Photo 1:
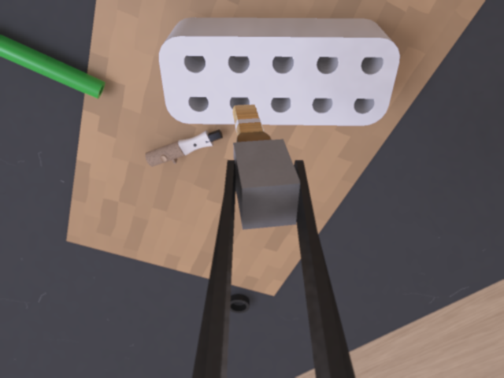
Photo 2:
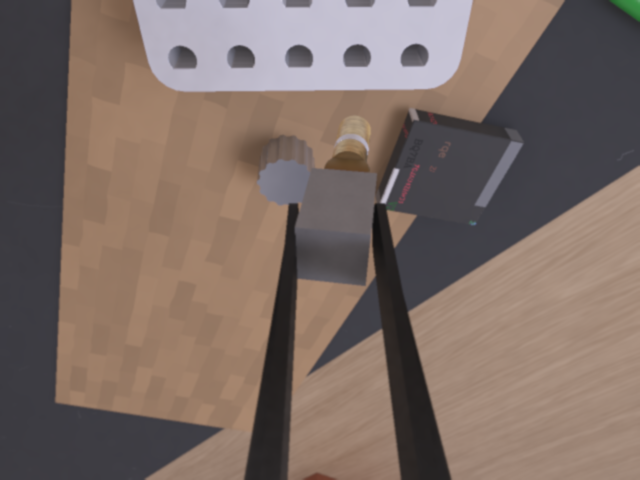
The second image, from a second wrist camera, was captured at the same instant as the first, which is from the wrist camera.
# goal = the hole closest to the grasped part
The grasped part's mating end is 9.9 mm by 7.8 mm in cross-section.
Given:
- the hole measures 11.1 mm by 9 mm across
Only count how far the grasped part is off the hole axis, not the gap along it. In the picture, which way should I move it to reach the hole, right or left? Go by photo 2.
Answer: right
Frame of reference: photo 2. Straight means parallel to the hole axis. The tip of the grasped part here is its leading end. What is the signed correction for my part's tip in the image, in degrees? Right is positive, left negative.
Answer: -9°
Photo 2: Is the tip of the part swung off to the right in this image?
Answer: Yes.
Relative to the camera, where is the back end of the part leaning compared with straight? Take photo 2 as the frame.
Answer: Toward the camera
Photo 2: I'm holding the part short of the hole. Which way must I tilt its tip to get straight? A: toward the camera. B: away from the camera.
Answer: A
